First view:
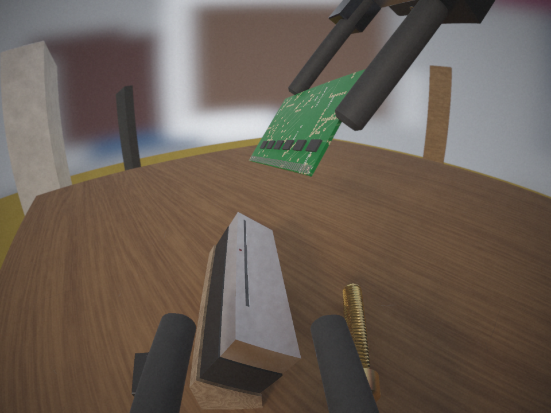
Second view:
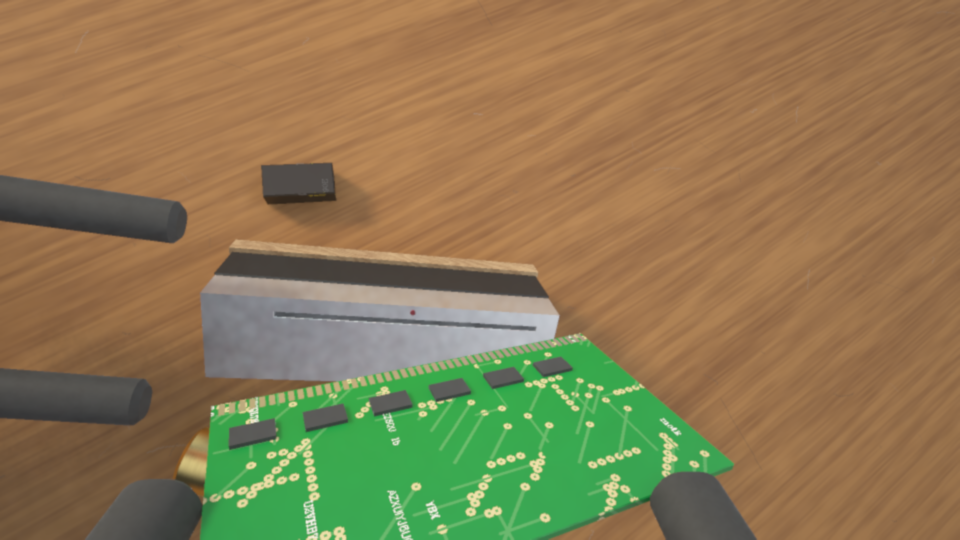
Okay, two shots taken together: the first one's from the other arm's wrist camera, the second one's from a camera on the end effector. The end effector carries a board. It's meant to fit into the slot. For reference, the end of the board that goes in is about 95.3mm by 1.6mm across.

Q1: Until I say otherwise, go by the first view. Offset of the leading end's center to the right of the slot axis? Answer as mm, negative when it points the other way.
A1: -16
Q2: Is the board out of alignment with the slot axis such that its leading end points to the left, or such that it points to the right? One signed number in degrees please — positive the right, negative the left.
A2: 5
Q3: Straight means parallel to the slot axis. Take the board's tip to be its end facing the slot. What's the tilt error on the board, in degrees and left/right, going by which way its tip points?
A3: 5° right
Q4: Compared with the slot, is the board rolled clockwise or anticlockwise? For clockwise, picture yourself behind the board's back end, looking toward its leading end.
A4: anticlockwise
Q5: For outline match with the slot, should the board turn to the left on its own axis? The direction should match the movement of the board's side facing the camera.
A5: yes
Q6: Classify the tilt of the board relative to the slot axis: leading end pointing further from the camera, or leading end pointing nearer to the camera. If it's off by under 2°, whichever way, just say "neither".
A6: nearer
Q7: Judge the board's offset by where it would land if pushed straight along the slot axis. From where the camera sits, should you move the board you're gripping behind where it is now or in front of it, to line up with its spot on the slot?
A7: Behind
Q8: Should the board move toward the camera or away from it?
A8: away
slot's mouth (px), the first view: [245, 252]
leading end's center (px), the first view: [270, 166]
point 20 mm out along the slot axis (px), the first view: [262, 228]
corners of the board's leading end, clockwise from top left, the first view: [249, 160], [305, 174], [308, 176], [251, 161]
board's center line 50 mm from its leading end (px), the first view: [313, 92]
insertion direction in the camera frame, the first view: [-0.55, 0.79, 0.28]
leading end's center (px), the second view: [423, 366]
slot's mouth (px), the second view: [411, 322]
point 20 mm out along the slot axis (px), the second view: [413, 351]
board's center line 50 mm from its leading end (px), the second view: [513, 526]
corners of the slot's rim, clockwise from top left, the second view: [280, 312], [530, 326], [529, 331], [280, 317]
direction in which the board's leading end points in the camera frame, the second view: [-0.40, -0.38, 0.83]
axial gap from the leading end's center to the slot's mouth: 55 mm
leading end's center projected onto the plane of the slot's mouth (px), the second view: [414, 279]
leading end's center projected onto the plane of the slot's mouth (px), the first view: [221, 241]
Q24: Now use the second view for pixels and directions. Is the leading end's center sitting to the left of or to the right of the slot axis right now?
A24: right
